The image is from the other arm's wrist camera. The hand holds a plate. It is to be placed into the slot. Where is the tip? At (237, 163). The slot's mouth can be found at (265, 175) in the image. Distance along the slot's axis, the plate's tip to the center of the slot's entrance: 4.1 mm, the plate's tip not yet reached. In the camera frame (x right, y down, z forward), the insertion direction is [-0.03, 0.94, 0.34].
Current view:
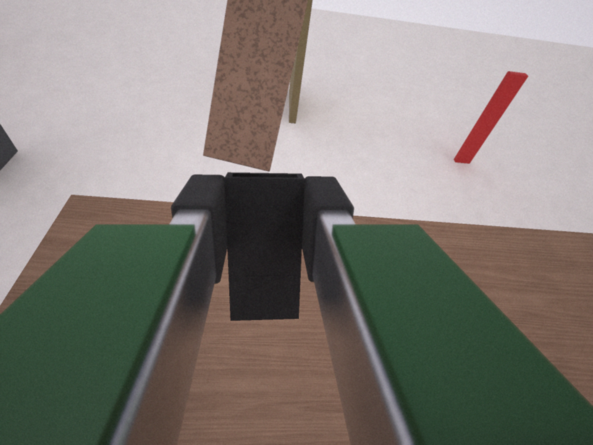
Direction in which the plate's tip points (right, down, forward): [-0.24, 0.93, 0.29]
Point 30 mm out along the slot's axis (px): (265, 61)
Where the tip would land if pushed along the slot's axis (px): (238, 177)
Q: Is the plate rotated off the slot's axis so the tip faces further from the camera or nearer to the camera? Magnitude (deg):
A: 1° nearer
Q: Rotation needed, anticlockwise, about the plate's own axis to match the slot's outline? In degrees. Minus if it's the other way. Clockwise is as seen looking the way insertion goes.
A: 4
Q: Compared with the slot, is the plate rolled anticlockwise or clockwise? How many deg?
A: 4° clockwise
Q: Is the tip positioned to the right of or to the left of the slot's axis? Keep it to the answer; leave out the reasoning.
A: Left
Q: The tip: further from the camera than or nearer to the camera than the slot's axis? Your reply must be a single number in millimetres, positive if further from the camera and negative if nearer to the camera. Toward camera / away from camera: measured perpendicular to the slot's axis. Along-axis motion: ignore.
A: -3.3
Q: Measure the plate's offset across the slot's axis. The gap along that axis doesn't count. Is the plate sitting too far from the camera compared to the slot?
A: No
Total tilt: 12°
